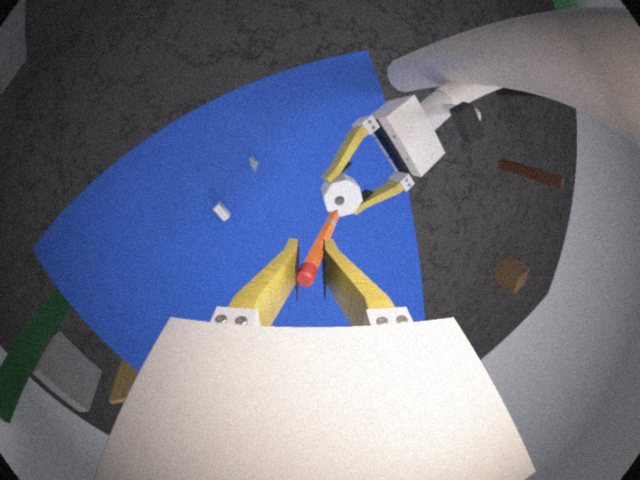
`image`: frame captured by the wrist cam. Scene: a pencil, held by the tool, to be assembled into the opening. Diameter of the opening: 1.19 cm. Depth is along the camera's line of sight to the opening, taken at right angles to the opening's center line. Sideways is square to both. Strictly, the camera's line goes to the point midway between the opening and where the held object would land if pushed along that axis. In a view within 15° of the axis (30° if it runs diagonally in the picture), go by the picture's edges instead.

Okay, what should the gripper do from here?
Tilt the pencil's tail end 14 degrees right and 12 degrees to the far side, pivoting on its leading end. Shift the pencil 6.4 mm right and 4.7 mm to the far side. Then push it straight in.
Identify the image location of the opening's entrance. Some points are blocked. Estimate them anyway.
x=339, y=200
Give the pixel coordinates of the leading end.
x=336, y=210
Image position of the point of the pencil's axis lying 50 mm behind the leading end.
x=327, y=228
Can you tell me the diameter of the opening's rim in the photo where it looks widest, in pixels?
10 px
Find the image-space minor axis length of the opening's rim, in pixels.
9 px
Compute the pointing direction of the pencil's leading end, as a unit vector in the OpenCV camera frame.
[0.21, -0.43, 0.88]
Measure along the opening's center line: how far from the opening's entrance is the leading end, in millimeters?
Unclear at this size: probably 22 to 50 mm. A closer look would help.
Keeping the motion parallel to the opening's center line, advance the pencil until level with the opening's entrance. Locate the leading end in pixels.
x=332, y=199
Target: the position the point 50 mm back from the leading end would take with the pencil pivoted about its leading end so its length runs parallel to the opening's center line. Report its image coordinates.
x=345, y=234
